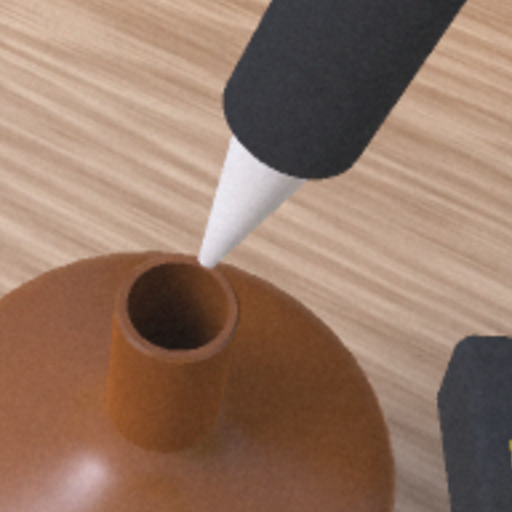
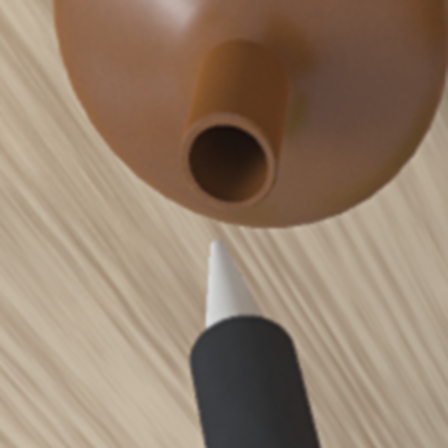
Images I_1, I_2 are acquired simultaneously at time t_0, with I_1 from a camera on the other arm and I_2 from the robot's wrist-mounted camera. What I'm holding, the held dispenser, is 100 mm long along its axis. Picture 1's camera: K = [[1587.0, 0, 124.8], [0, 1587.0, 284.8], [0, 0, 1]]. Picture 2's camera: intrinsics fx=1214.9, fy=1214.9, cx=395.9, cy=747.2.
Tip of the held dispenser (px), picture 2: [217, 246]
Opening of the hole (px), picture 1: [177, 306]

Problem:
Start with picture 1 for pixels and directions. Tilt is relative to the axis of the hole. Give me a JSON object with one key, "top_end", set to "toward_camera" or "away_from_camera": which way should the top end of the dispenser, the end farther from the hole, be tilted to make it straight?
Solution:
{"top_end": "toward_camera"}

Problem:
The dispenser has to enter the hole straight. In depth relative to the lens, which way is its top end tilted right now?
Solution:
Away from the lens
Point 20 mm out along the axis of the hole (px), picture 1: [194, 200]
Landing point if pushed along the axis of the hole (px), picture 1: [194, 332]
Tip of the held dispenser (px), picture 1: [207, 259]
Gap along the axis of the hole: 14.3 mm
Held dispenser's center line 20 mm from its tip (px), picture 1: [284, 134]

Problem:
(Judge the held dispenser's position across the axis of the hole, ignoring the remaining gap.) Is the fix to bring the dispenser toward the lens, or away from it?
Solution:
Away from the lens, 2.8 mm.
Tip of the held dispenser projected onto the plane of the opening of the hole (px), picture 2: [228, 189]
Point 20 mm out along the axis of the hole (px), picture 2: [212, 244]
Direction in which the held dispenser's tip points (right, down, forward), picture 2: [-0.21, -0.83, 0.51]

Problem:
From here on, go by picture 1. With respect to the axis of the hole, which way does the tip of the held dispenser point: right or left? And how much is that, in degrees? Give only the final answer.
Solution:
Left, 14°

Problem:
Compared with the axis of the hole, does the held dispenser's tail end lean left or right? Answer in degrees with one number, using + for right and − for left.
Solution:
14
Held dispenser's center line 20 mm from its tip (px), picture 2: [240, 347]
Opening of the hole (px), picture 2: [228, 164]
